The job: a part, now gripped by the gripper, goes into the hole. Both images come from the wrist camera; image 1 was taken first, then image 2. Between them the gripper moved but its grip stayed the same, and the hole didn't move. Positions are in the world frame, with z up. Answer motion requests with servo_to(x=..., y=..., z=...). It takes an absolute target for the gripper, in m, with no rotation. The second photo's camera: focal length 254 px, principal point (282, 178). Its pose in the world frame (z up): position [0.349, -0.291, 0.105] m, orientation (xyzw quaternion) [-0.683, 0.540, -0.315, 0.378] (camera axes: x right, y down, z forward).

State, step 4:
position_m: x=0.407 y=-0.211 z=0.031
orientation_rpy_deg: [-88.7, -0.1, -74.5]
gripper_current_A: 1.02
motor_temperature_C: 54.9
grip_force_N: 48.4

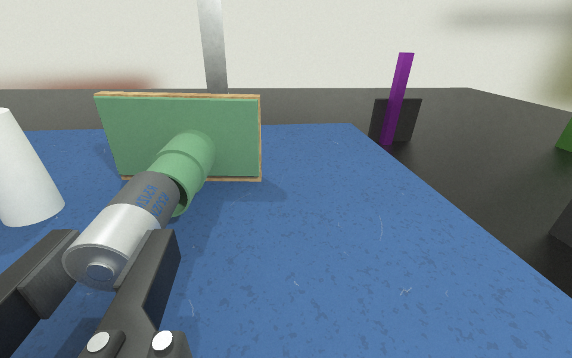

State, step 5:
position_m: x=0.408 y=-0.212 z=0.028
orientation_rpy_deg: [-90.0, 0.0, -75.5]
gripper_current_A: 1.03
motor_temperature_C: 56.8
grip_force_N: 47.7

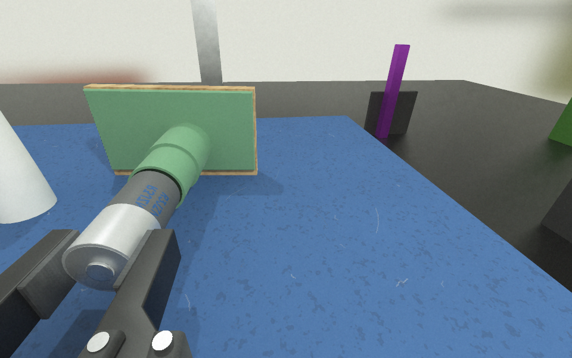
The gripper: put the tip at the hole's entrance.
servo_to(x=0.410, y=-0.212, z=0.028)
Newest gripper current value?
1.03 A
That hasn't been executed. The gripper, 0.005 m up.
servo_to(x=0.408, y=-0.212, z=0.033)
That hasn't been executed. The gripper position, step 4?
x=0.407 y=-0.211 z=0.031
